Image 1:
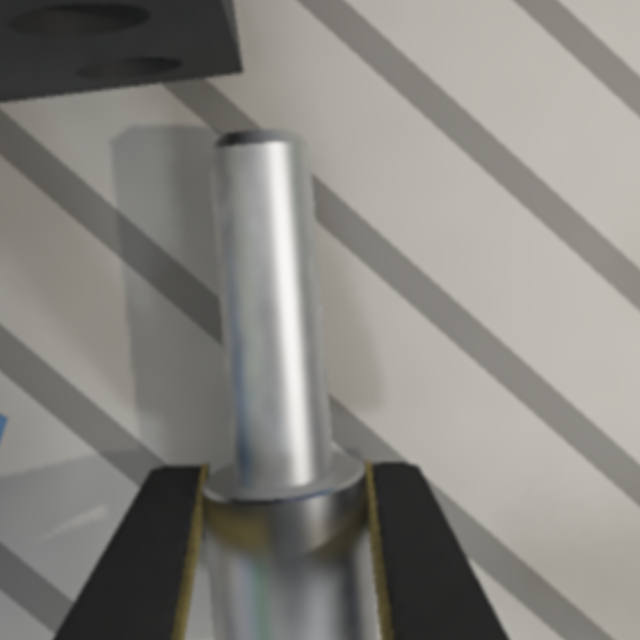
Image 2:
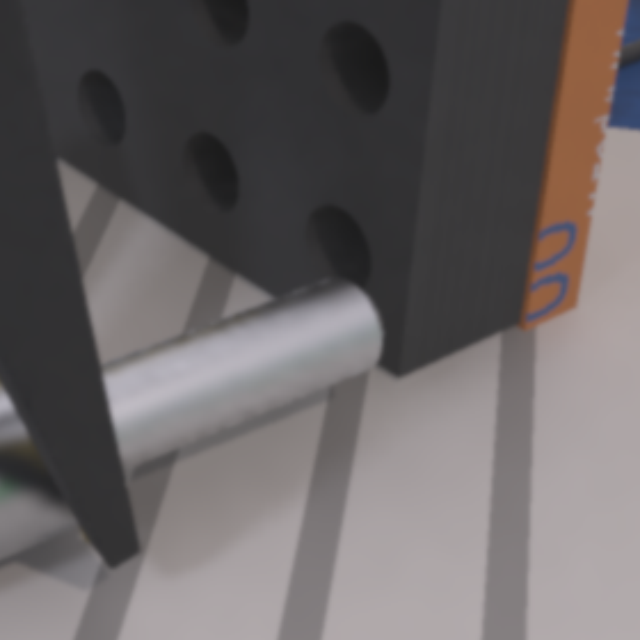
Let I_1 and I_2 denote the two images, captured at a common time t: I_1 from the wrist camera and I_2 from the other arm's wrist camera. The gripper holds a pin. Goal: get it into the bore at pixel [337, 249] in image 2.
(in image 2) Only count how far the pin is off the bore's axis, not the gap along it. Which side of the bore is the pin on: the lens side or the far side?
the lens side

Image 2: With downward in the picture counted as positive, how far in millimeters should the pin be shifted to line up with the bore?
-10.1 mm

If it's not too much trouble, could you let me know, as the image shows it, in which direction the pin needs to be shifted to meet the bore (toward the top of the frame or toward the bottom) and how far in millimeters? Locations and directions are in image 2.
Toward the top of the frame, 10.1 mm

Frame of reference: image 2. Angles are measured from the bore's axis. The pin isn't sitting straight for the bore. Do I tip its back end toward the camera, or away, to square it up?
Toward
